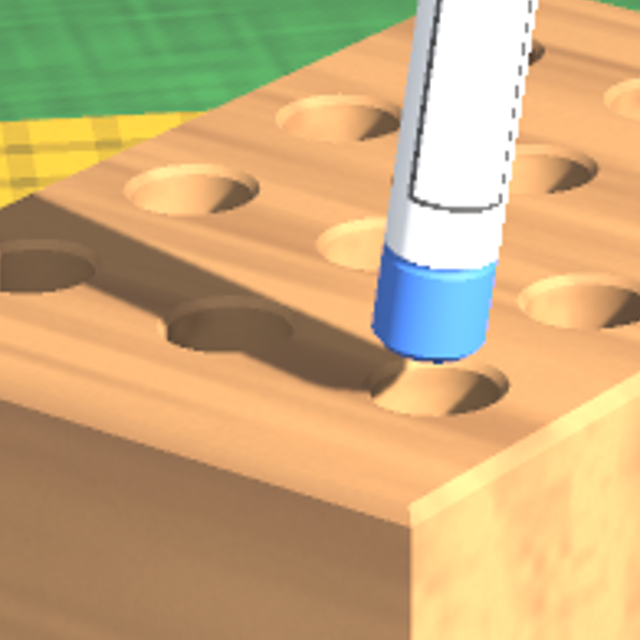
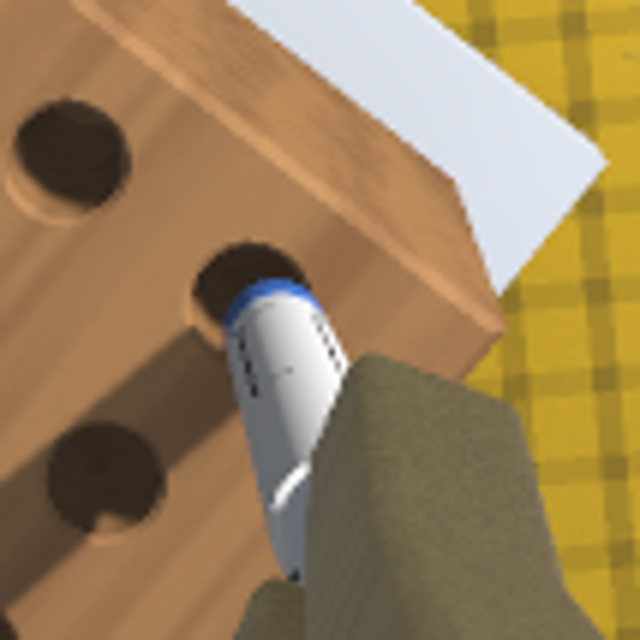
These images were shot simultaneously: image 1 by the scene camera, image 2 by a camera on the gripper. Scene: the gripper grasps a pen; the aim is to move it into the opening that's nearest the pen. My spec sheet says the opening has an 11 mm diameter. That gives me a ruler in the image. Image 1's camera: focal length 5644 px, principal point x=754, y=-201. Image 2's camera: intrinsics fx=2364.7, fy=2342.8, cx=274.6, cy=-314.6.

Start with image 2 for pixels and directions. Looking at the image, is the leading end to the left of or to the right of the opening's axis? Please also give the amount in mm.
2.4 mm right
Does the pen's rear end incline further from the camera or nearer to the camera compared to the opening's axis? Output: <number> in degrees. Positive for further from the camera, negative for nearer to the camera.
-8
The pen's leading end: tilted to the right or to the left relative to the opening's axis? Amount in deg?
3 degrees left
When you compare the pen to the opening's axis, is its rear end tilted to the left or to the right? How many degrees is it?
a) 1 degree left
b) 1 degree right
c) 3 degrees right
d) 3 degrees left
c
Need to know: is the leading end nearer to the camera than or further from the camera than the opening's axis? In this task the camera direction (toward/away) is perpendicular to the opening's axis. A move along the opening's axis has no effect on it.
further
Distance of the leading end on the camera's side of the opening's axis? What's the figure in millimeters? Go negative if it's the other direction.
-0.9
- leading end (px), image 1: x=426, y=342
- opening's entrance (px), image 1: x=435, y=385
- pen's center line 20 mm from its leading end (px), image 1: x=459, y=124
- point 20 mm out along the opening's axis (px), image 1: x=435, y=163
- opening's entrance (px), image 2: x=247, y=304
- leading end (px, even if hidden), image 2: x=274, y=329
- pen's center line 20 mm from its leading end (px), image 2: x=288, y=371
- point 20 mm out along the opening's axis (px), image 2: x=248, y=374
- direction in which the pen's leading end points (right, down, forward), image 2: [-0.06, 0.09, 0.99]
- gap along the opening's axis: 5.0 mm
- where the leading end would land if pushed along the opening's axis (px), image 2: x=273, y=313
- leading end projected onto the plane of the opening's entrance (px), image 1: x=426, y=397
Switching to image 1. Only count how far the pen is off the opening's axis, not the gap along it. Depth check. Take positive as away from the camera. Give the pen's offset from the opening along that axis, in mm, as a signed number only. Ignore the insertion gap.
-2.5
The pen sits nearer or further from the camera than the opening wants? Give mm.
Nearer, 2.5 mm.
